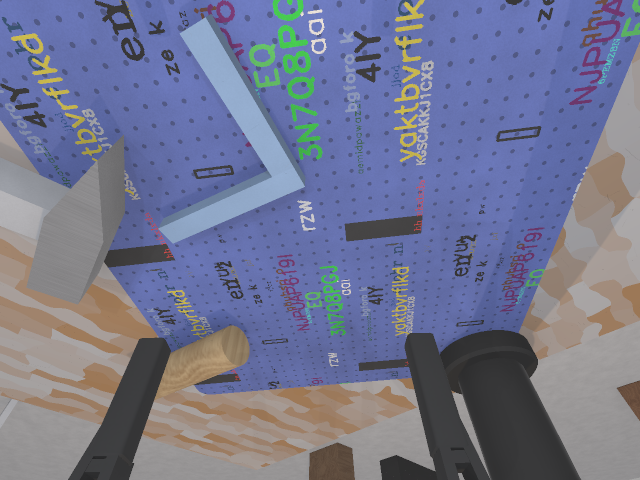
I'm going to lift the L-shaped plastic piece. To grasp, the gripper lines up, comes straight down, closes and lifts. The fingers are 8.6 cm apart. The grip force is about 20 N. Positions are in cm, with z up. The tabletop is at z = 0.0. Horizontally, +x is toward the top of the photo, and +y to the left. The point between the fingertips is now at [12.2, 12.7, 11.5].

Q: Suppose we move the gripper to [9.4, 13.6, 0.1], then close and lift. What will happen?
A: A finger hits the L-shaped plastic piece on the way in.

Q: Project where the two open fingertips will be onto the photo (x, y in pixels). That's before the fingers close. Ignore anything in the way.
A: [220, 219] and [349, 217]

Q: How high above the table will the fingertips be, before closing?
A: 0.1 cm

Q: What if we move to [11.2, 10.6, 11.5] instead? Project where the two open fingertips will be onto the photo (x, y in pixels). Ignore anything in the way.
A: [229, 357] and [453, 353]

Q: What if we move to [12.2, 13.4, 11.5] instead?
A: [149, 344] and [385, 340]

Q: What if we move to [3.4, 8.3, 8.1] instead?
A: [301, 377] and [443, 374]

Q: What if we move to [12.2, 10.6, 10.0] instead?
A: [233, 310] and [448, 306]
